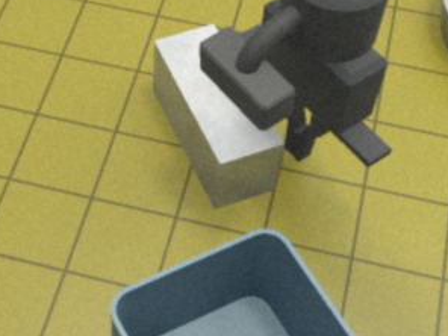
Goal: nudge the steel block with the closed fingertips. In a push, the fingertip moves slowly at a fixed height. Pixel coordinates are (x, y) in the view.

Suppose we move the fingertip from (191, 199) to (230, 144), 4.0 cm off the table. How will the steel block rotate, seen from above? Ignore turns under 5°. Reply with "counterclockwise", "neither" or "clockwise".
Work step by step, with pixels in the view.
In the view, it goes mostly up.
The center of mass is at (213, 115). Projected to the push's height, it's at (215, 102).
The push's line passes right of the center of mass.
Pushing up, right of the center of mass, turns it counterclockwise.
Answer: counterclockwise
